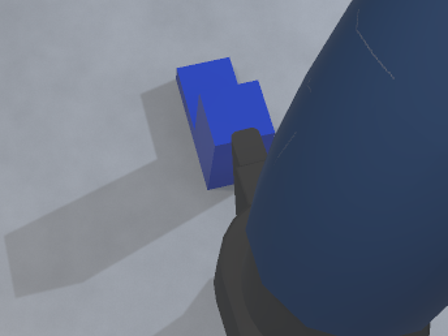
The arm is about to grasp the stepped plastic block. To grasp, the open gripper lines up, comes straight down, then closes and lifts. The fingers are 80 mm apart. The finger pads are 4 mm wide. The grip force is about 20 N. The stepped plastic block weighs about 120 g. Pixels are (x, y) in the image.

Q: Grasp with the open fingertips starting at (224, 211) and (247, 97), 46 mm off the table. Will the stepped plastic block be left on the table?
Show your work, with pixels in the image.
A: Way in: clear.
The fingers overlap it by 28 mm from their tips.
Width at the pads: 39 mm
Once gripped, the pads press on it about 20° from head-on.
Weight: about 120 g
Center of mass: (227, 127), 11 mm horizontally from the middle of where it's gripped
The pads can hold that.
Answer: No
